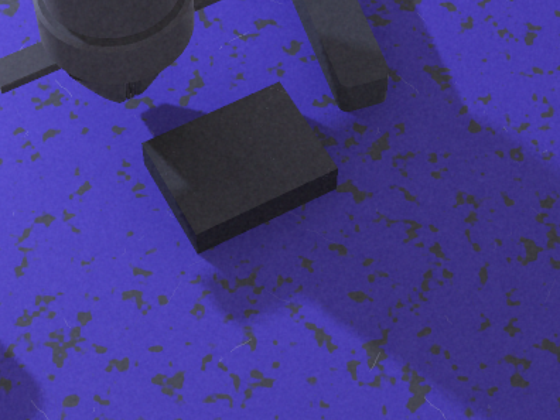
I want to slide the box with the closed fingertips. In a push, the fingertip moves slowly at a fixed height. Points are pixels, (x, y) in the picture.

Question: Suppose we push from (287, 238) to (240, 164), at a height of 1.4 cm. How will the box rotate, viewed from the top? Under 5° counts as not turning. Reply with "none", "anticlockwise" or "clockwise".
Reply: none
